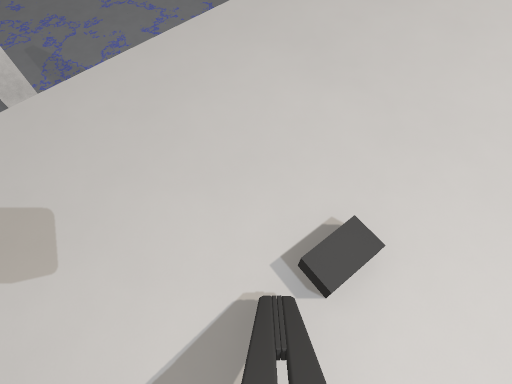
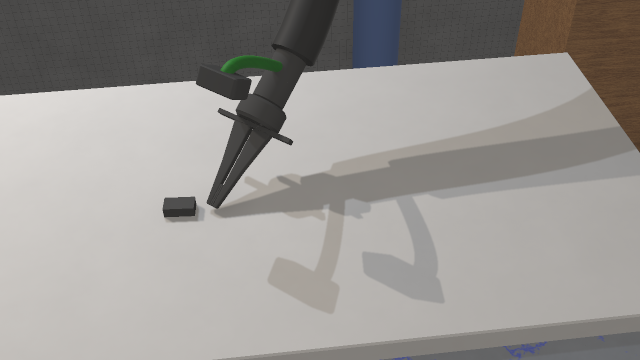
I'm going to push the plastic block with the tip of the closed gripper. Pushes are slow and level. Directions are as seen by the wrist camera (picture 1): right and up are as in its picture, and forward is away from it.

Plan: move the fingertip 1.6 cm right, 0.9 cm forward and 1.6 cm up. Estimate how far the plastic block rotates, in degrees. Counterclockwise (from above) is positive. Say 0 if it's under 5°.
-6
